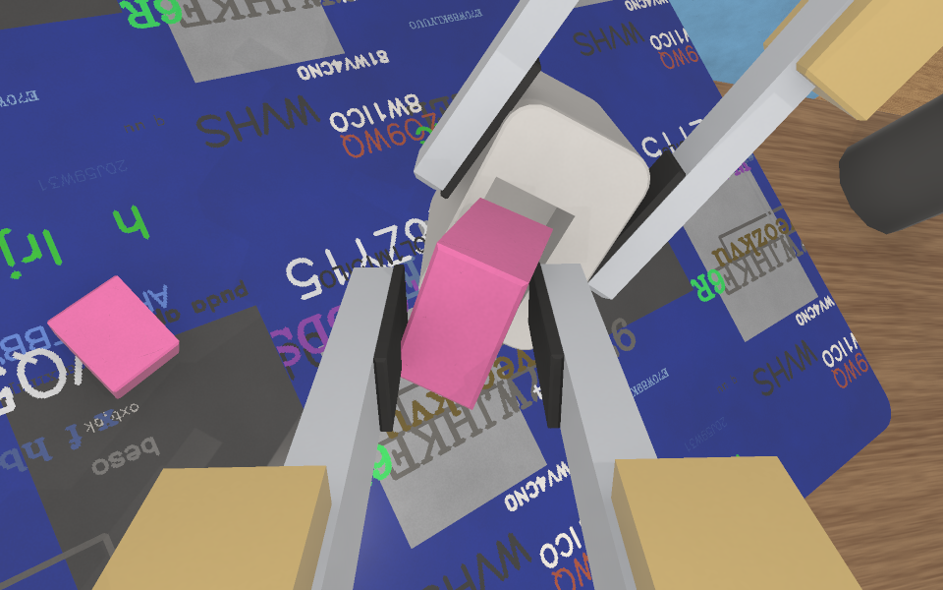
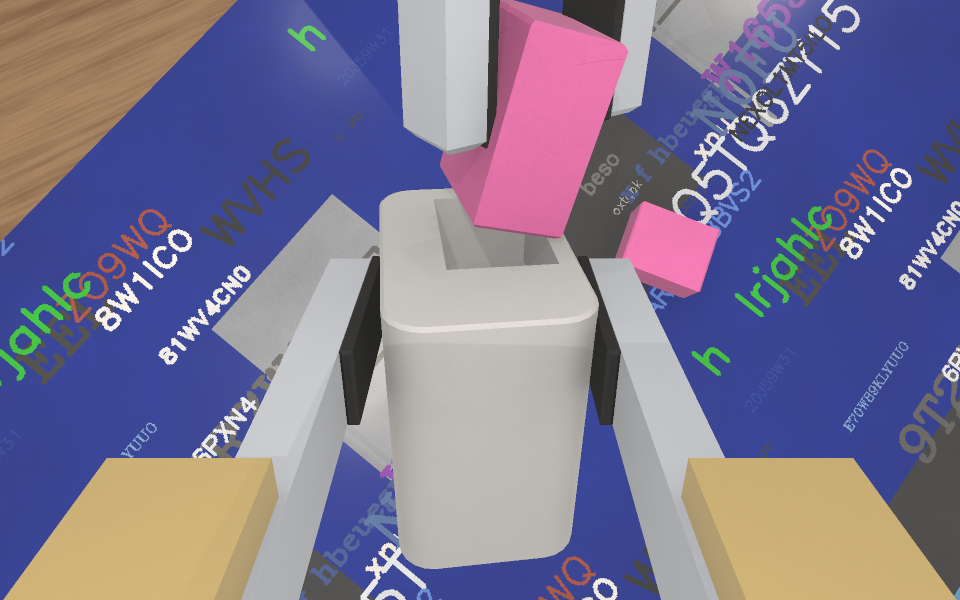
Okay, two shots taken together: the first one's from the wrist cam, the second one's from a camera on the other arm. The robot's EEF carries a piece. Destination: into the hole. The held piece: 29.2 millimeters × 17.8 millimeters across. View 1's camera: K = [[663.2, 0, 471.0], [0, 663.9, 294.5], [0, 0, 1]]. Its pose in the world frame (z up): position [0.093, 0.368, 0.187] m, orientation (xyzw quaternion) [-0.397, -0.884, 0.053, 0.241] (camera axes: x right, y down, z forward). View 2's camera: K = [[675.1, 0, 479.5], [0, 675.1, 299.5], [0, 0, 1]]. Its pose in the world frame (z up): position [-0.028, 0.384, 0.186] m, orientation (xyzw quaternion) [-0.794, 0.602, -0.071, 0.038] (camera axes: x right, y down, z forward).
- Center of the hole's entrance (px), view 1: (502, 253)
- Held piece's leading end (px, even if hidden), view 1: (494, 268)
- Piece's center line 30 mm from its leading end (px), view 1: (462, 318)
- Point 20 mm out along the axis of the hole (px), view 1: (507, 293)
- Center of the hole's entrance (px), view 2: (490, 228)
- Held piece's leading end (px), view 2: (495, 202)
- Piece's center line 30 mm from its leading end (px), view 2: (541, 51)
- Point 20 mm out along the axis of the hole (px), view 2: (492, 131)
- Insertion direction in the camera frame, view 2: [-0.01, 0.85, 0.53]
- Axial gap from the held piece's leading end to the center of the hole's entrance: 4.5 mm
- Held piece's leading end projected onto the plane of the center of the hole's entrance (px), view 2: (495, 223)
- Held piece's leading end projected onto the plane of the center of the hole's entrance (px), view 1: (493, 259)

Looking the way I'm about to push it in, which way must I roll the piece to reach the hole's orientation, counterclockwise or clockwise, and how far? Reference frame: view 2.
Clockwise, 7°.

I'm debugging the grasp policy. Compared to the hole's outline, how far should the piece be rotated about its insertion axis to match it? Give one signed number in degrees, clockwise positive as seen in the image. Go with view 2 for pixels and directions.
7°

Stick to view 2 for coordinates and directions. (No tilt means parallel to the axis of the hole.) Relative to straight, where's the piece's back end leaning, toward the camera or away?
It's leaning away from the camera.

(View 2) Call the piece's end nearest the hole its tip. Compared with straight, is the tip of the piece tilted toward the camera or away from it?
The tip is tilted 4° toward the camera.

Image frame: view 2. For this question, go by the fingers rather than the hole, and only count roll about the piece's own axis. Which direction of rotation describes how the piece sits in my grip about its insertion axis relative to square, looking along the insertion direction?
Clockwise

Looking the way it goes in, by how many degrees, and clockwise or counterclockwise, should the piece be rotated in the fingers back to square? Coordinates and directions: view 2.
It should be rotated 21° counterclockwise back to square.

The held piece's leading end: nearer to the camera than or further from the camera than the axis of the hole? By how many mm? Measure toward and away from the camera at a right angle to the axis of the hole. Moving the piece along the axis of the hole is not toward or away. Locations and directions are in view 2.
Further, 2.5 mm

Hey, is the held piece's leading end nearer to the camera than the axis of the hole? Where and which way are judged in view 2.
No

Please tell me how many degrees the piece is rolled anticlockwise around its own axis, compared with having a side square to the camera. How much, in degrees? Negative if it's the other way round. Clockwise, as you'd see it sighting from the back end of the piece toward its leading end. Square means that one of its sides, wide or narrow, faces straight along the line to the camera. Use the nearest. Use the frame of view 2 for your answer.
22

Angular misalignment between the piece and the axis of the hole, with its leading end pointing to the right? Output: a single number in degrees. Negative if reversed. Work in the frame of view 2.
-15

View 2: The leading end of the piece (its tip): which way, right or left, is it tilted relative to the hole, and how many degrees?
Left, 15°

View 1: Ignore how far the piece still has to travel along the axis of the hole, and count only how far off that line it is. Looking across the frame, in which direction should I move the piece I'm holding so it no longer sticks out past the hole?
To the right.

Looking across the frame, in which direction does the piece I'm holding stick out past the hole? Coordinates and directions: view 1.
To the left.
